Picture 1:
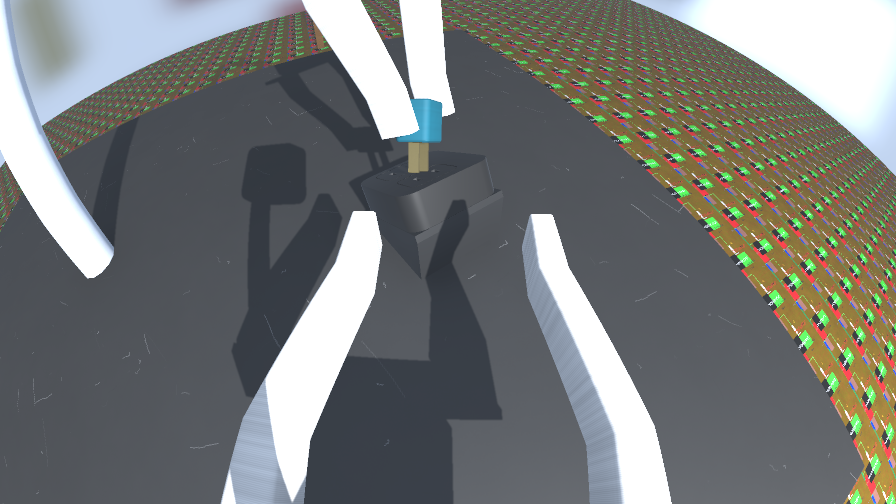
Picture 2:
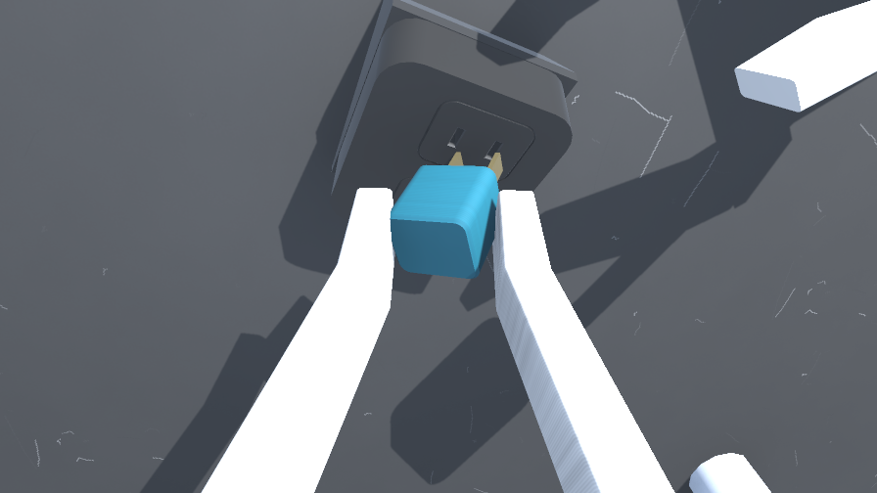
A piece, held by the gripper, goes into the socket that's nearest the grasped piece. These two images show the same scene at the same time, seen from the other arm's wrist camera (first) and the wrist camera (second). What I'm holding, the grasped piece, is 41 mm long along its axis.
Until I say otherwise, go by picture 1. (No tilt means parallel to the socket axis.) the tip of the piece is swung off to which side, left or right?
left
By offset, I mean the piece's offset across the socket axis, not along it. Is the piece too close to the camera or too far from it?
Too far
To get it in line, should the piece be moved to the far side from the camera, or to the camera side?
To the camera side, 1.6 mm.
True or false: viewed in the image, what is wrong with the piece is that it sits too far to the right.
False
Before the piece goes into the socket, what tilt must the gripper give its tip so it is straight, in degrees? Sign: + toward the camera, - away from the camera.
-10.0°
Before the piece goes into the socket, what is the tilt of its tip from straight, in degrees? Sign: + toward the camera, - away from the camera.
+10.0°
